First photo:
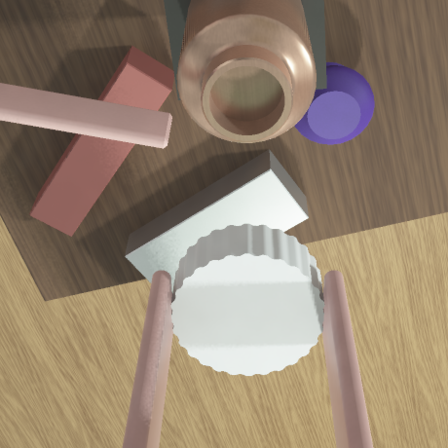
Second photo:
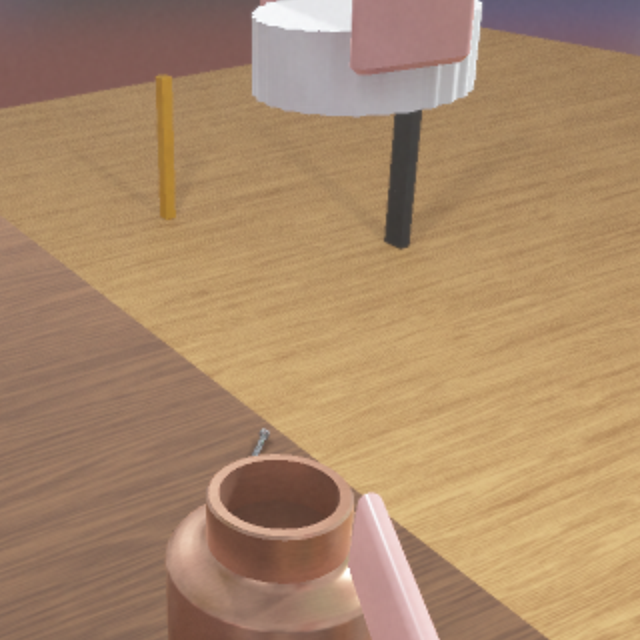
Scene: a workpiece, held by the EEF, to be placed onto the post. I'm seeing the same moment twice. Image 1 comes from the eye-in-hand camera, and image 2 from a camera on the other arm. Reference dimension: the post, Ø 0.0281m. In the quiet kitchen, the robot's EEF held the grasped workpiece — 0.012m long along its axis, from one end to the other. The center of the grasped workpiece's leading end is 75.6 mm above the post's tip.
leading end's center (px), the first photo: (247, 285)
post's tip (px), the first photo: (247, 101)
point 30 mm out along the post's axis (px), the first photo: (247, 148)
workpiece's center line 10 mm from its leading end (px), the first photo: (247, 313)
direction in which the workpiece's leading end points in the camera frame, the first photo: [0.00, -0.51, 0.86]
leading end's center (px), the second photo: (360, 86)
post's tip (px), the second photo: (279, 492)
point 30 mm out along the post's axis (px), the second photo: (283, 354)
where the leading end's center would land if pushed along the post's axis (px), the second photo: (334, 484)
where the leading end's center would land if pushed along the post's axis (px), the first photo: (246, 134)
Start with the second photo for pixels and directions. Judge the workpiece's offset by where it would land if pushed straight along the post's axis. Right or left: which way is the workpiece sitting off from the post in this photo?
right
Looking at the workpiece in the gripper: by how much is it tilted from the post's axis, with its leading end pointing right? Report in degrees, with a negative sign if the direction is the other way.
1
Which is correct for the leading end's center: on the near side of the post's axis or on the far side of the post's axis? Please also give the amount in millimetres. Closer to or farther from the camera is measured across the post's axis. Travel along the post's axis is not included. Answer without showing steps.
far side, 4.0 mm
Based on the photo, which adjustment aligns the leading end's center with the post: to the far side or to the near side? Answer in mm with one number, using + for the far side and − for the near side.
-4.0
